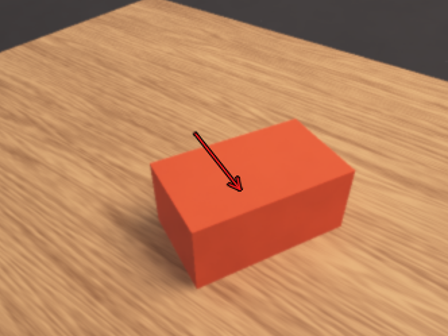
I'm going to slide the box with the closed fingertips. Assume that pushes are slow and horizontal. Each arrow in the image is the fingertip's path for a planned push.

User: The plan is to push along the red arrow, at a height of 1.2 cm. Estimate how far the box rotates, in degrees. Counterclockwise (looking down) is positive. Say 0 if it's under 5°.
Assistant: 0
